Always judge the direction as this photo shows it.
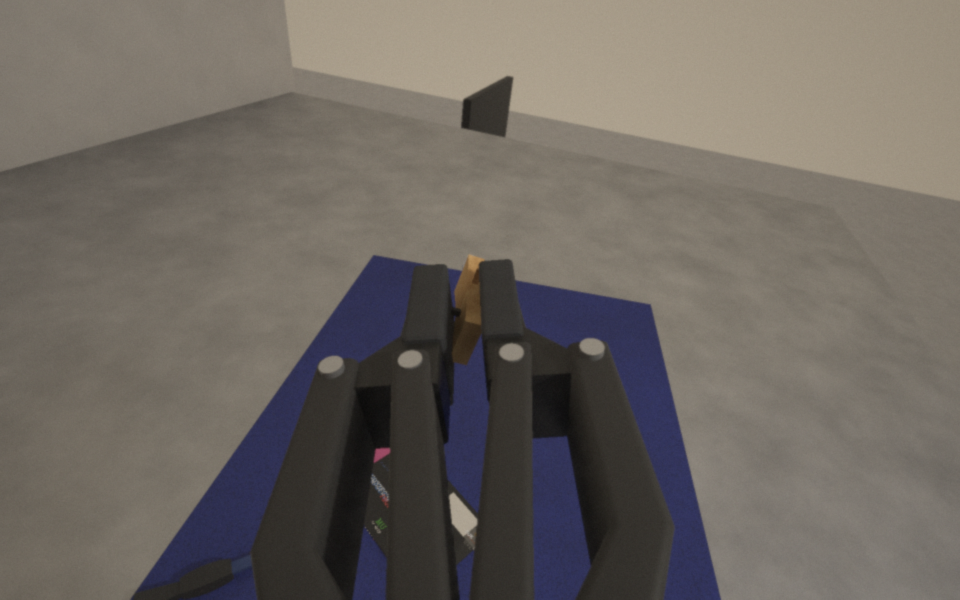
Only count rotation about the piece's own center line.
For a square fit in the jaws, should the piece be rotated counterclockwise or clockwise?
counterclockwise
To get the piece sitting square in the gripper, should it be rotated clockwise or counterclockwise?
counterclockwise
